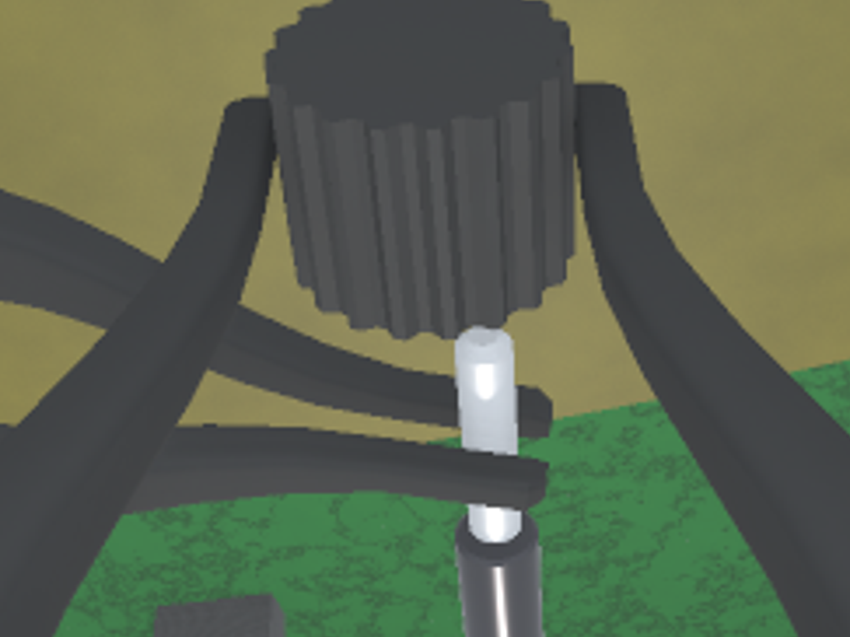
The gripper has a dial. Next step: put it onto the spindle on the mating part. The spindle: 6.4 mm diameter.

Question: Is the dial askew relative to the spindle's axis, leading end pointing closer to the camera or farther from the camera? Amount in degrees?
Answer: 0 degrees

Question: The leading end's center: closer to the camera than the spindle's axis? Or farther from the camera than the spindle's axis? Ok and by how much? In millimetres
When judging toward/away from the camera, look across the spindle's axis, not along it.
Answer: 0.5 mm closer

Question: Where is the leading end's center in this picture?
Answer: (434,247)

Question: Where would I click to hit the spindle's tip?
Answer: (482,335)

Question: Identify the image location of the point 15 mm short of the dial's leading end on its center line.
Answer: (424,123)

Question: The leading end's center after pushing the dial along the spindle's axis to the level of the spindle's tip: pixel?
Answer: (442,341)

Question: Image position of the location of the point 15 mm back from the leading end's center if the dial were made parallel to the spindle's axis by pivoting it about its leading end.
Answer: (424,123)
